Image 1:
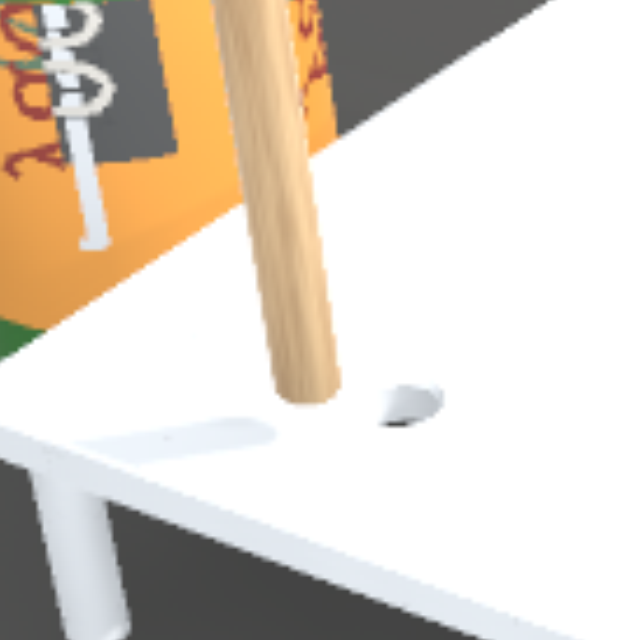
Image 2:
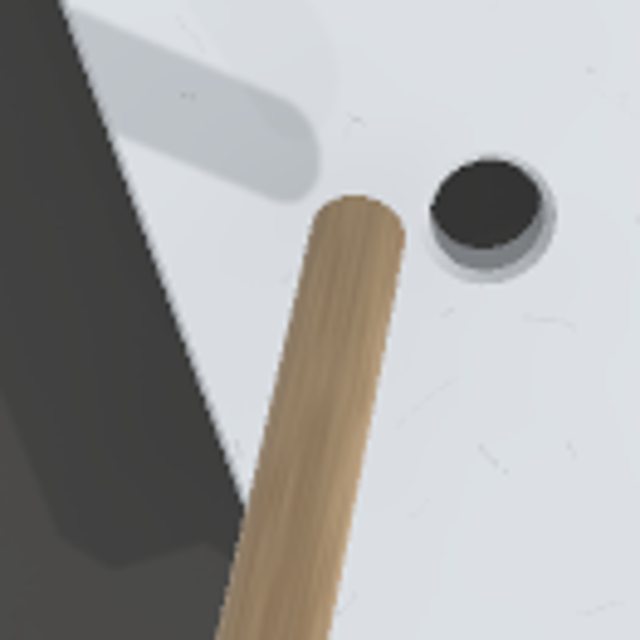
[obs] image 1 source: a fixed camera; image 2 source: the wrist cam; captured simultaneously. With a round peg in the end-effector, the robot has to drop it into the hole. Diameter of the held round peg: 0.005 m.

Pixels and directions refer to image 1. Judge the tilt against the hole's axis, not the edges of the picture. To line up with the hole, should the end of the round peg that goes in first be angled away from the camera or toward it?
toward

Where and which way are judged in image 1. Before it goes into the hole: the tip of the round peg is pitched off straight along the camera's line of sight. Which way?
Away from the lens

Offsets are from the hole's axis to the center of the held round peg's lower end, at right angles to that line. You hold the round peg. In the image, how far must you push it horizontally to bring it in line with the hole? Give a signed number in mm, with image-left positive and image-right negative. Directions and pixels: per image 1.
-6.4 mm

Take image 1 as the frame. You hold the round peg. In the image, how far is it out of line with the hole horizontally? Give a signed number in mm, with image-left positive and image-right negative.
+6.4 mm

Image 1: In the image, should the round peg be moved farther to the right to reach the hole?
Yes

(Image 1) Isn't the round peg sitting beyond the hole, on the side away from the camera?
No

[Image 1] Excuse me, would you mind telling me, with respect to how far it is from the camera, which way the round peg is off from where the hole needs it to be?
Too near the camera
